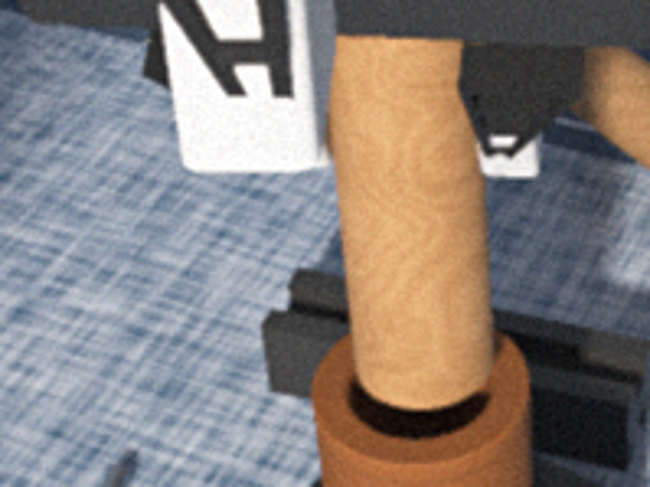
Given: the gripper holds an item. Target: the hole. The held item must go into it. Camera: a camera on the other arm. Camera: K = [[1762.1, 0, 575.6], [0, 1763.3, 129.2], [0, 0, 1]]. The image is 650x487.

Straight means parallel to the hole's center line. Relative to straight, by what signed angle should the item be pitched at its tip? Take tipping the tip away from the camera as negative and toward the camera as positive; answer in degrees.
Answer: -3°

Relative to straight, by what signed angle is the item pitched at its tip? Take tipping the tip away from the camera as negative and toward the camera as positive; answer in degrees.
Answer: +3°

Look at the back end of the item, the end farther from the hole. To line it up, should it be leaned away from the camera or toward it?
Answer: Toward it

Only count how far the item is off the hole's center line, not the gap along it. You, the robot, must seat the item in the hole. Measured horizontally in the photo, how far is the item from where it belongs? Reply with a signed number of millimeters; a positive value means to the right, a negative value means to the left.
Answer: +1.2 mm

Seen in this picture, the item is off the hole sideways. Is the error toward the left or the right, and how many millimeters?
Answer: Toward the right, 1.2 mm
